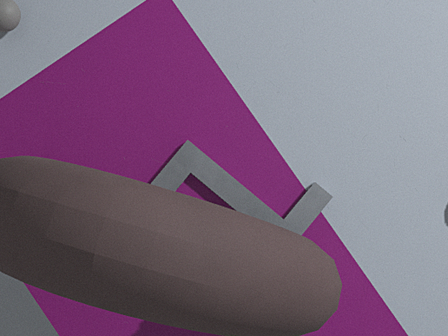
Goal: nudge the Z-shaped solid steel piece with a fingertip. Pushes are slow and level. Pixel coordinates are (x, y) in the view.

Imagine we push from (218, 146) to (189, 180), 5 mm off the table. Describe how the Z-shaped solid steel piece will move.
It slides, and turns counterclockwise by about 20° (seen from above).
